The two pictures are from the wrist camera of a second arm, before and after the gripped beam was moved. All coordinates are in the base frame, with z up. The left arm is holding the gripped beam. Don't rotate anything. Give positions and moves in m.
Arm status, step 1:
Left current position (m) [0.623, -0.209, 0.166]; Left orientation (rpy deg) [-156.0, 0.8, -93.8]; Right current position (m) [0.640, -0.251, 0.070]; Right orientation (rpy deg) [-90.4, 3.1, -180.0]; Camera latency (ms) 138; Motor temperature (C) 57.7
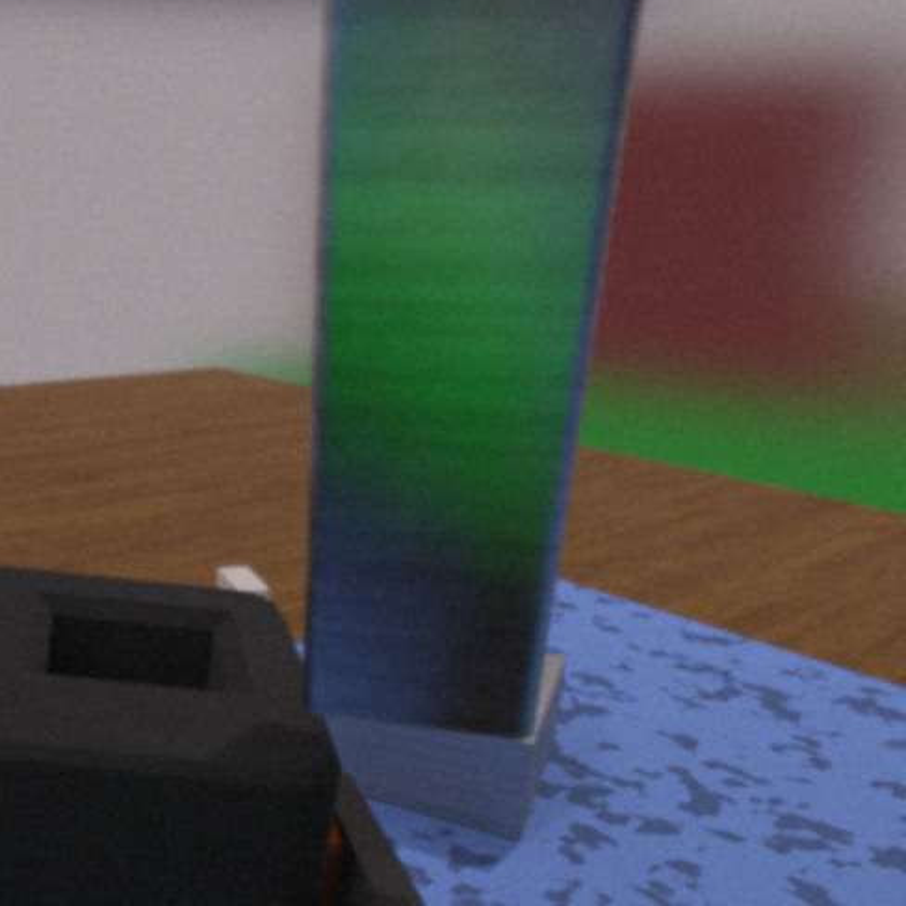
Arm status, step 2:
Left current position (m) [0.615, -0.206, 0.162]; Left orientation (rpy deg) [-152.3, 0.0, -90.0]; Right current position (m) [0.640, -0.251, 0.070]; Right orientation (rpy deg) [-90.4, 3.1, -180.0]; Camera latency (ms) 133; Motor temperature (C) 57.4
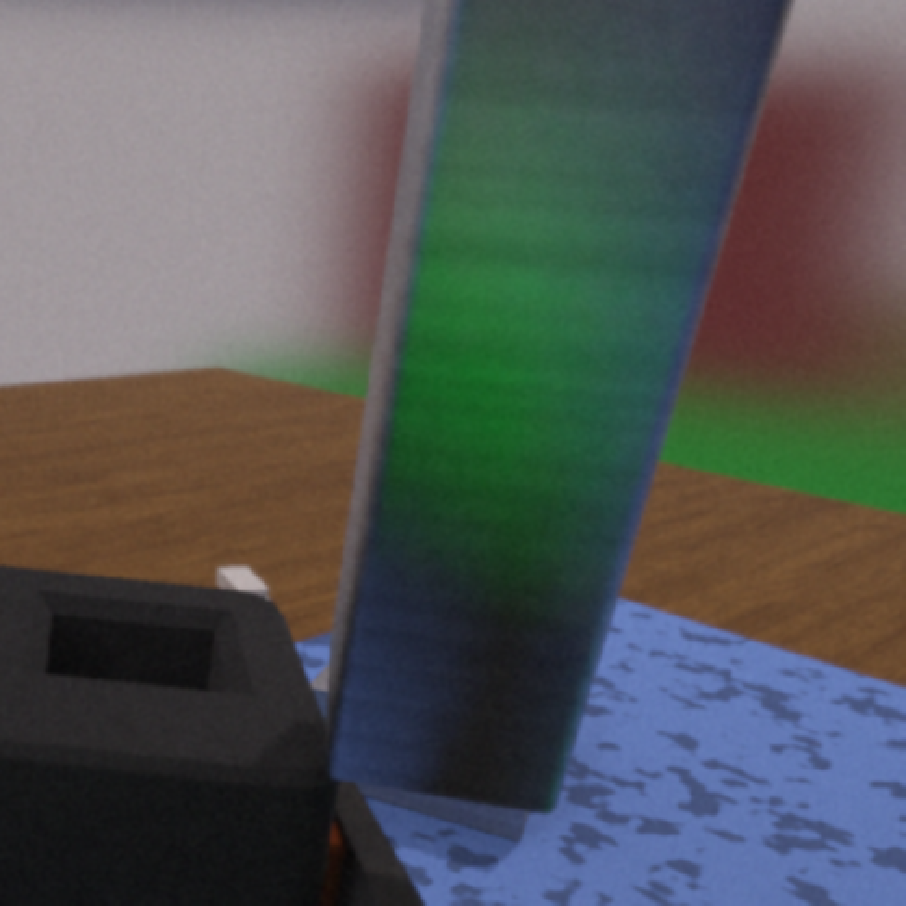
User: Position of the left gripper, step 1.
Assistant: [0.623, -0.209, 0.166]
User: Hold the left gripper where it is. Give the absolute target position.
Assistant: [0.615, -0.206, 0.162]
